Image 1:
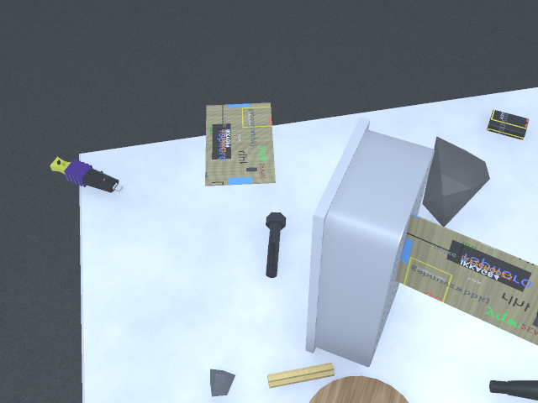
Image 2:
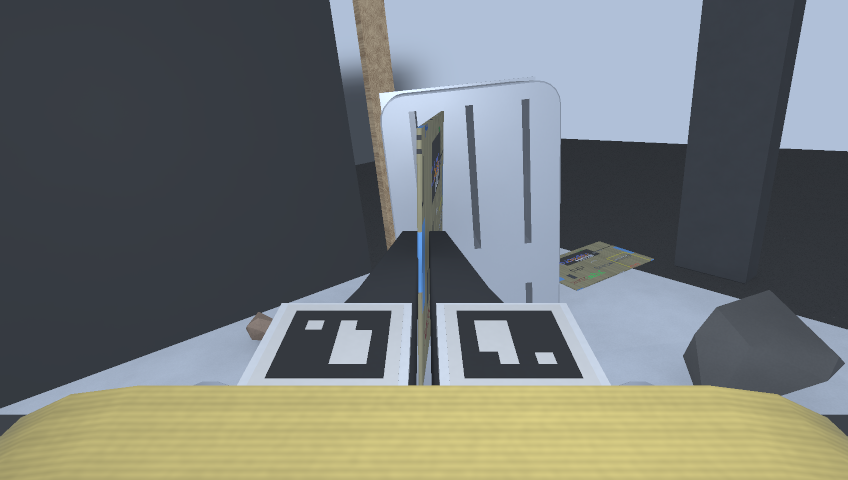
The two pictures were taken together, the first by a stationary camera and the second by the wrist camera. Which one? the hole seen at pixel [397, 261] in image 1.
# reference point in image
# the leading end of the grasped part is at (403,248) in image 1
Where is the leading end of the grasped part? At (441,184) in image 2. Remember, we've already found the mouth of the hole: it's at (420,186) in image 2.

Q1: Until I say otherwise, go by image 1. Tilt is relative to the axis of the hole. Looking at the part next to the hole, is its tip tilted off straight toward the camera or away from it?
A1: Its tip is tilted off away from the camera.
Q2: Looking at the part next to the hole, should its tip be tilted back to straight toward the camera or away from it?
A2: Its tip should be tilted back toward the camera.
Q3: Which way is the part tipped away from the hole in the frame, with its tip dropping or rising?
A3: rising
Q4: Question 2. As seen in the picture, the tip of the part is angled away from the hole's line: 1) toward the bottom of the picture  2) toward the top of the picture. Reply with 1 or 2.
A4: 2
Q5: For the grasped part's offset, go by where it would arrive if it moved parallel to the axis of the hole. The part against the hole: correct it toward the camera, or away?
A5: toward the camera
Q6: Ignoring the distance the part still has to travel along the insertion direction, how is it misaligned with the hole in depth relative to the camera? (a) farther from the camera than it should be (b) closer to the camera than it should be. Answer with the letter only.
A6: a
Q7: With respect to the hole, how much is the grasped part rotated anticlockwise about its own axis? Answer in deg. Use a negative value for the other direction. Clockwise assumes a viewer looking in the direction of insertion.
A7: -6
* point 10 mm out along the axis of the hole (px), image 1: (416,267)
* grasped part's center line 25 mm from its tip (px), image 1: (449,269)
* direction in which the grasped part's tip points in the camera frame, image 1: [-0.85, -0.38, 0.35]
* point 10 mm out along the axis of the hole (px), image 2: (421,193)
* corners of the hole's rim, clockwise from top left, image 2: (408,111), (416,110), (430,253), (424,254)
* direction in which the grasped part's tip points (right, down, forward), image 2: [0.09, -0.32, 0.94]
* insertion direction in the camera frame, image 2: [-0.05, -0.34, 0.94]
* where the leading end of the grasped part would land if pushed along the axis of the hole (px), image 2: (441,184)
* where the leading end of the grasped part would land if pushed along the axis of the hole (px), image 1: (401,248)
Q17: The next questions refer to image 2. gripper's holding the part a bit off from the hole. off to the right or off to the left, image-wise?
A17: to the right
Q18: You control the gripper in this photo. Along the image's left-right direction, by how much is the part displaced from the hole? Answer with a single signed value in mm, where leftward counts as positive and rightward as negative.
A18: -8.2 mm
